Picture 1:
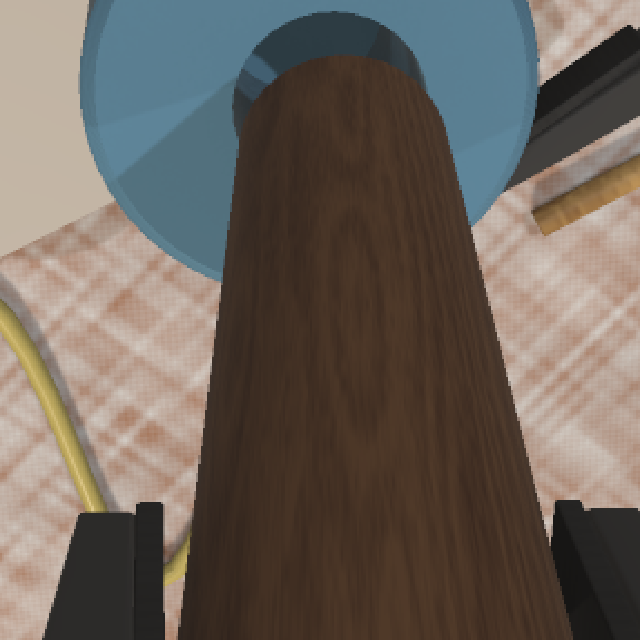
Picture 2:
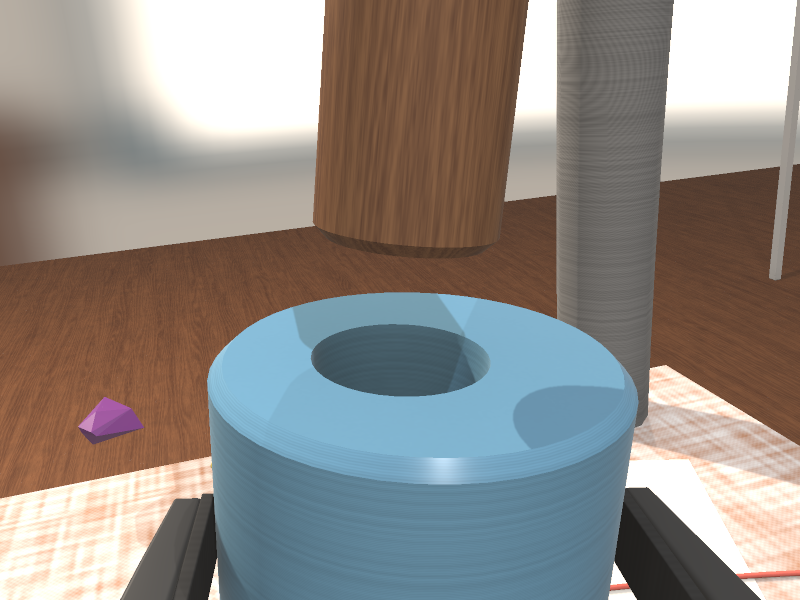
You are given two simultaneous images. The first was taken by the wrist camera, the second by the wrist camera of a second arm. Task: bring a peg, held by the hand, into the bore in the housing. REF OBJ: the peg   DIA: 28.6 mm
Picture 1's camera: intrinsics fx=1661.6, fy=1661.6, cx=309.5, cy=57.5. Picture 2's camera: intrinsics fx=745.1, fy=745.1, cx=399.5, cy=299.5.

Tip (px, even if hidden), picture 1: (343, 151)
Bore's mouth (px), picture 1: (330, 106)
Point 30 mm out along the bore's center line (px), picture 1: (353, 178)
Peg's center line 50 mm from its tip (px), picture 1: (352, 305)
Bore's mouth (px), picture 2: (400, 356)
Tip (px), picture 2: (405, 240)
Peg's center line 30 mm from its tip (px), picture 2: (423, 35)
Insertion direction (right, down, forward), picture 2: [-0.03, 0.94, 0.33]
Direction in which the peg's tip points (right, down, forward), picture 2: [-0.09, 0.96, 0.26]
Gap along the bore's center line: 19.2 mm
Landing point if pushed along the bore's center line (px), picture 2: (401, 355)
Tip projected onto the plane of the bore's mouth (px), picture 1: (329, 107)
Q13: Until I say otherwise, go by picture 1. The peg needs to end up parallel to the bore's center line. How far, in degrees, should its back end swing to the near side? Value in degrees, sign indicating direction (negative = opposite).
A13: -2
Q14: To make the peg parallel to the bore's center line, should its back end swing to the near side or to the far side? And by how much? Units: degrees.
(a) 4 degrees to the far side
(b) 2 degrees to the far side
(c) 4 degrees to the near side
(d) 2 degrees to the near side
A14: b
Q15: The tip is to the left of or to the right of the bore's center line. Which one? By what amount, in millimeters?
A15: Left, 0.2 mm
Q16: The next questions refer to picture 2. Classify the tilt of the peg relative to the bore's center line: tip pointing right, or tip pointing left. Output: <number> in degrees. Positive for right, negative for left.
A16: -3
